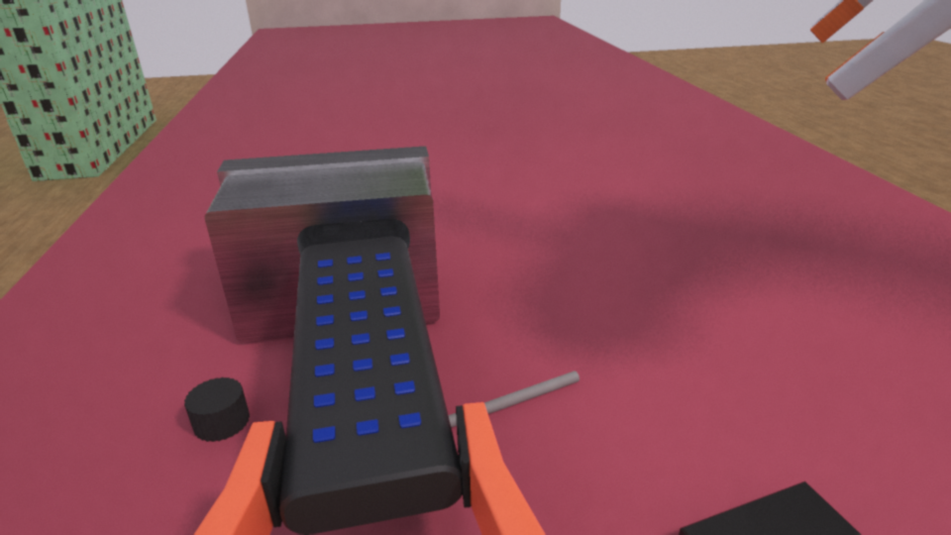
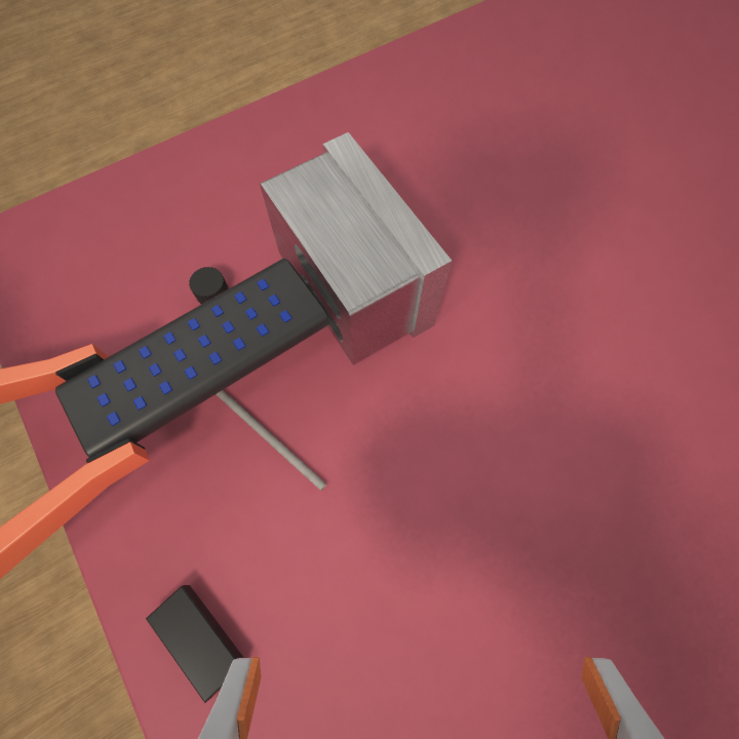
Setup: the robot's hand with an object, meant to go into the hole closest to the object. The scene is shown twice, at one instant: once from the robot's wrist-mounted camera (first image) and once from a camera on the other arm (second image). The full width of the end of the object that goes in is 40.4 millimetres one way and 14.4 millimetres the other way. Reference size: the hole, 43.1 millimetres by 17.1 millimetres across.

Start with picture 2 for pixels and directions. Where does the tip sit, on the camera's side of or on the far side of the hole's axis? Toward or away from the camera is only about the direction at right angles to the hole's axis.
far side

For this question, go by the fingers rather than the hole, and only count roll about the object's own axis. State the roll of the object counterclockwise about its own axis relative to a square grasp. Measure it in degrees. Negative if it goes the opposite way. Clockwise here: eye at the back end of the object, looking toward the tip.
0

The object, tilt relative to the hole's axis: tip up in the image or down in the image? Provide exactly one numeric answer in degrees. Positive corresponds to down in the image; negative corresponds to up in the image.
-3

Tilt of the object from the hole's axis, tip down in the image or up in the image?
up

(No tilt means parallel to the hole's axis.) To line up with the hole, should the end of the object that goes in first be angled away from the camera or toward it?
toward

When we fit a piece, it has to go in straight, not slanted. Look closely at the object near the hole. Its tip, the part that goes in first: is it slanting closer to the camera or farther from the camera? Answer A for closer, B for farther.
B
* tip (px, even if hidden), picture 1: [355, 256]
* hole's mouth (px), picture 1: [354, 241]
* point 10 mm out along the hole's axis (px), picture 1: [354, 253]
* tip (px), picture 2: [307, 290]
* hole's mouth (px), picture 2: [316, 281]
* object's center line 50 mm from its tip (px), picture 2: [215, 344]
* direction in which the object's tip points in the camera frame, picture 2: [0.82, -0.53, 0.21]
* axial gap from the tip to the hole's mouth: 6 mm
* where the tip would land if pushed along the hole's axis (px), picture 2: [317, 285]
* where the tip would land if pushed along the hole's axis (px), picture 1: [355, 249]

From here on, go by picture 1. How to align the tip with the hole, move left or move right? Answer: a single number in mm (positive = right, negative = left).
0
